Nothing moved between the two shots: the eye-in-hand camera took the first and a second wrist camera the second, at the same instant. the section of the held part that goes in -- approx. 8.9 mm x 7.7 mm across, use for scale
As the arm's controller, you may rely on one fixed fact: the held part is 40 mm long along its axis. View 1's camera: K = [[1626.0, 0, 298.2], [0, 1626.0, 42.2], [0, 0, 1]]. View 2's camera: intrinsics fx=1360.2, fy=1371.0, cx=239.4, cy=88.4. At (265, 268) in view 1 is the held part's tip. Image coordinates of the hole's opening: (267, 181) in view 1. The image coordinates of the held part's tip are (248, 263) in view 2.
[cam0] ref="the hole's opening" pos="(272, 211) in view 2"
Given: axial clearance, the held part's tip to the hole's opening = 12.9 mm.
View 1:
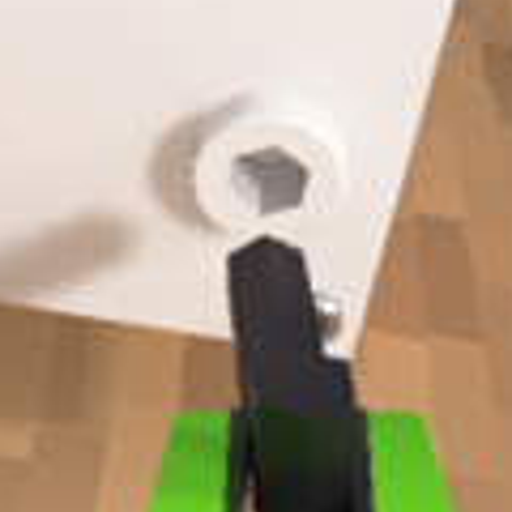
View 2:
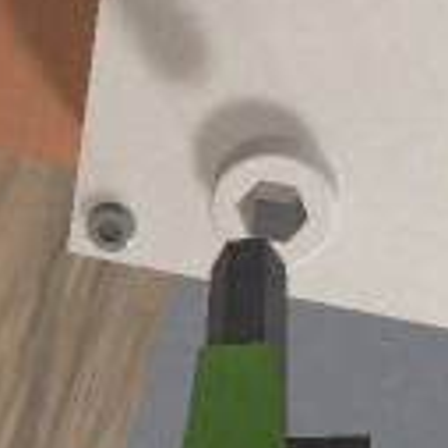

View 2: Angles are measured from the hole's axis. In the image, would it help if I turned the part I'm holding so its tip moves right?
Yes
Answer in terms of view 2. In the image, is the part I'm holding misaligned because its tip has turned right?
No
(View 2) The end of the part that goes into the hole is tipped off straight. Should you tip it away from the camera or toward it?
away
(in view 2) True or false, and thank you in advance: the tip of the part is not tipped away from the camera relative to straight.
True
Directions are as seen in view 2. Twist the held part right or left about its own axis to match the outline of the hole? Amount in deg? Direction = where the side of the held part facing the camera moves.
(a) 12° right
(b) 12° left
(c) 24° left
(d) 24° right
a
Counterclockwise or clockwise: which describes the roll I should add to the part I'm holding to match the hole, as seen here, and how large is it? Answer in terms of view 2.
Clockwise, 12°.
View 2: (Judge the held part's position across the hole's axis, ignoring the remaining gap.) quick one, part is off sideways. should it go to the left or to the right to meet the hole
to the right
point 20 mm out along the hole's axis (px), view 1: (264, 300)
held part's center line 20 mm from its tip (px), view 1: (284, 391)
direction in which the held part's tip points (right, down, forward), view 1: [-0.10, -0.41, 0.90]
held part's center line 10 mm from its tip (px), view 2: (246, 317)
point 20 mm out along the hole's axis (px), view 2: (257, 296)
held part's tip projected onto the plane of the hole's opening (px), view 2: (259, 211)
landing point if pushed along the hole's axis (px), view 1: (267, 195)
